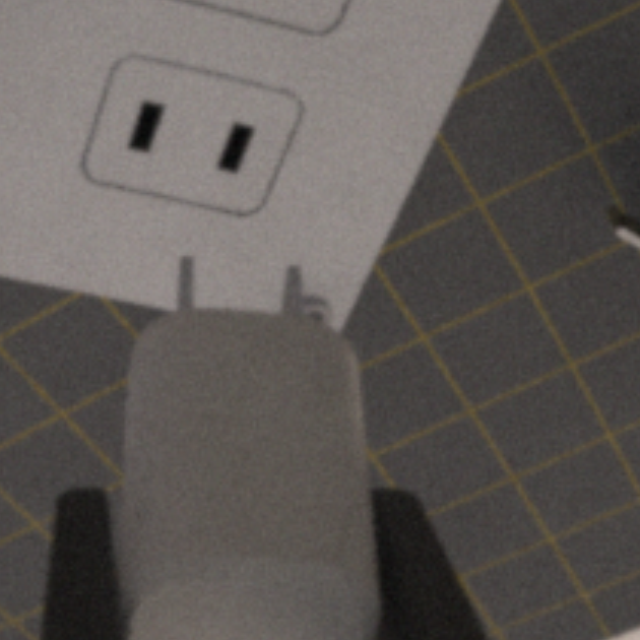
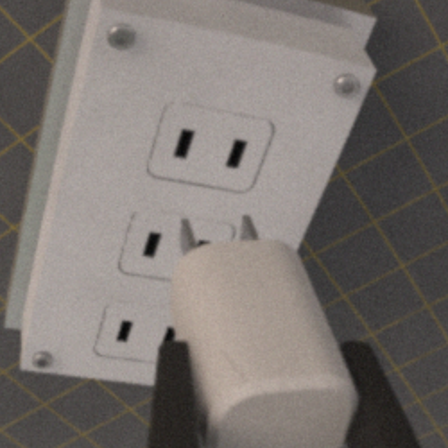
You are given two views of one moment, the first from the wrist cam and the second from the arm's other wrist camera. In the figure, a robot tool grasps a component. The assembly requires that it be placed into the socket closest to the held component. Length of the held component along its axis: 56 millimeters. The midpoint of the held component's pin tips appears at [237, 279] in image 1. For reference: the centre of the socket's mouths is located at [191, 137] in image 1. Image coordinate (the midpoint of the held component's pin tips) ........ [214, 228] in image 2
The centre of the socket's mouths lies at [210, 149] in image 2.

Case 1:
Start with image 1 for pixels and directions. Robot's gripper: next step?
Swing the component's tail end 5° to the right, pivoting on its tip. Turn it 13° clockwise, as seen from its tail end. Shift the component 3.0 mm to the left and 1.1 mm nearer to the camera. Then guide it straight in.
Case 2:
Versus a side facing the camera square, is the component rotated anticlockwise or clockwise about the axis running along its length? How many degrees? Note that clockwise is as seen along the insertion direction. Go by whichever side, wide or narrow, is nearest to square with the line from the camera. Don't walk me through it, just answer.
clockwise, 7°
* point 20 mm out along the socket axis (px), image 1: [204, 221]
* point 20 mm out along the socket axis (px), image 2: [222, 197]
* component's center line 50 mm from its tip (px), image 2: [274, 405]
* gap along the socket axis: 31.3 mm
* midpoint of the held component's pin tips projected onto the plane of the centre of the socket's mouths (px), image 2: [196, 147]
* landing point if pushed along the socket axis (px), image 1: [214, 140]
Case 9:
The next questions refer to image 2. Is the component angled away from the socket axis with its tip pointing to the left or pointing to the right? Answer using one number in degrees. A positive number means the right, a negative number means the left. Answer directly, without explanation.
-5
